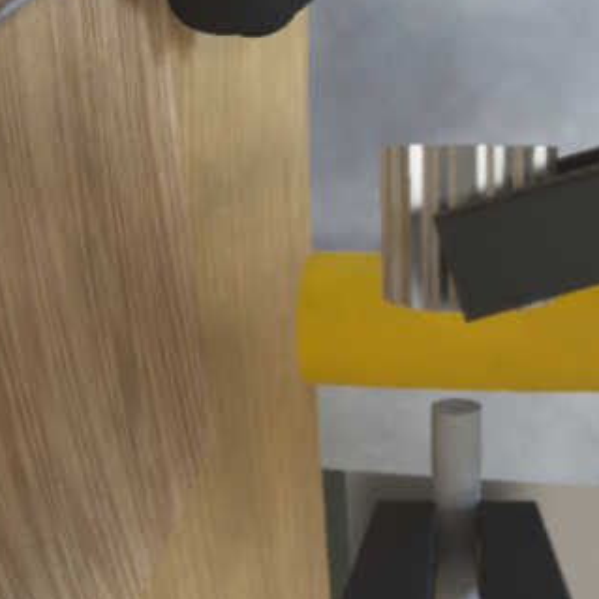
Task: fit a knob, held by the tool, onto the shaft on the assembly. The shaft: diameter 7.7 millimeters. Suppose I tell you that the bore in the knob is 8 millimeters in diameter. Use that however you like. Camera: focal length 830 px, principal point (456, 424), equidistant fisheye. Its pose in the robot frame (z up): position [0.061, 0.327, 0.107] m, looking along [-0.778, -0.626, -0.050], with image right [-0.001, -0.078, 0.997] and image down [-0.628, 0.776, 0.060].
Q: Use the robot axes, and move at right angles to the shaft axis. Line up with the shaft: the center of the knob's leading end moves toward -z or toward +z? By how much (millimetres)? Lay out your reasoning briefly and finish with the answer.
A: Move to the right ≈ -1.8 mm, along [0.00, -0.07, 1.00]
Move away from the viewer ≈ 0.1 mm, along [-0.52, -0.85, -0.06]
z: -1.8 × 1.0 + 0.1 × -0.06 = -1.8 mm
So: 1.8 mm -z

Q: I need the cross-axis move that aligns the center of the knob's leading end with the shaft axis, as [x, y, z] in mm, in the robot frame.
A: [0.0, 0.1, -1.8]

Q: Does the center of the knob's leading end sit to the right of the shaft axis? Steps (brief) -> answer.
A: Leading end at (468, 295), shaft at (456, 406)
Gap along the axis ≈ 17.0 mm
Pushed straight on, it lands at (468, 406)
Its miss has a component of 12.1 px to the right
Scale that way ≈ 6.63 px/mm
Offset = 12.1 / 6.63 = 1.8 mm
So: yes

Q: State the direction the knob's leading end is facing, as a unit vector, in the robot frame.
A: [-0.86, 0.52, 0.04]

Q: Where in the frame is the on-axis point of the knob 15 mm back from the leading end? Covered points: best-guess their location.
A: (469, 192)

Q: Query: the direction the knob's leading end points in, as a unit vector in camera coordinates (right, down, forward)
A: [0.00, 0.94, 0.34]
